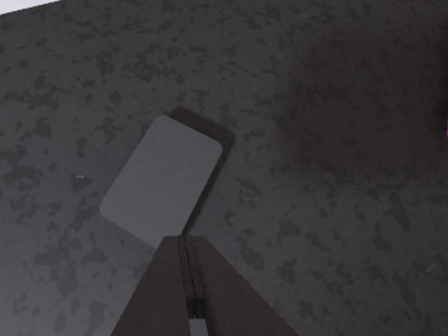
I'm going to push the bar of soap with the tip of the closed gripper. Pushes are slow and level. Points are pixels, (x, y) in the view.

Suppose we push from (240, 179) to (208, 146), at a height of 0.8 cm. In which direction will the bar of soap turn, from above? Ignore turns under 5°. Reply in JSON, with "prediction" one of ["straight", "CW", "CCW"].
{"prediction": "CCW"}
